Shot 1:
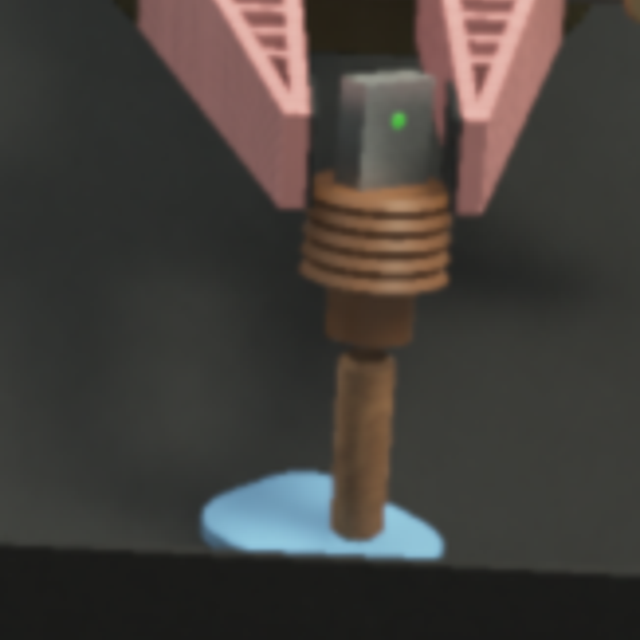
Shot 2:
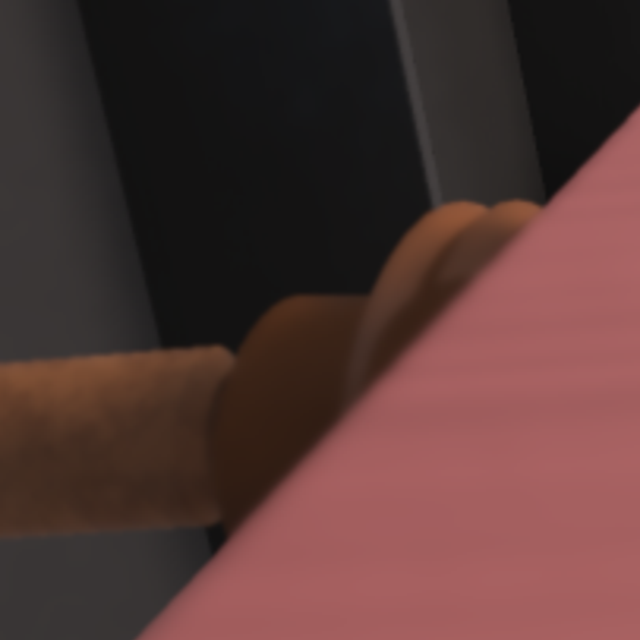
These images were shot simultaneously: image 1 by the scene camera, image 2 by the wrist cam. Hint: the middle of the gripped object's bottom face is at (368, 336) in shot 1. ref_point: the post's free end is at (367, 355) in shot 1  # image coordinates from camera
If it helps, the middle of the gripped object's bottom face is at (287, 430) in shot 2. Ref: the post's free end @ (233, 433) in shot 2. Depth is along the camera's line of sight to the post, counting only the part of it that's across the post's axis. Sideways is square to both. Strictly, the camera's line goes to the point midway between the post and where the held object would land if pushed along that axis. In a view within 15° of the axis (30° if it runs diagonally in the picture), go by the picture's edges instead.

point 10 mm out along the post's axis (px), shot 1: (370, 301)
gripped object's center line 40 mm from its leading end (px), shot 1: (386, 106)
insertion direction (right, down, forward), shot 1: [-0.05, 0.93, 0.37]
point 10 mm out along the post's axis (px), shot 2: (394, 421)
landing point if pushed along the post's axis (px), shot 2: (232, 434)
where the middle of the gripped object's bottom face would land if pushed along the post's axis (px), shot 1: (367, 355)
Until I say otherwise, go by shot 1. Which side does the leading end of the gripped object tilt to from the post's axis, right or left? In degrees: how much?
left, 1°
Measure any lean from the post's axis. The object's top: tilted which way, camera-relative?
Away from the camera.
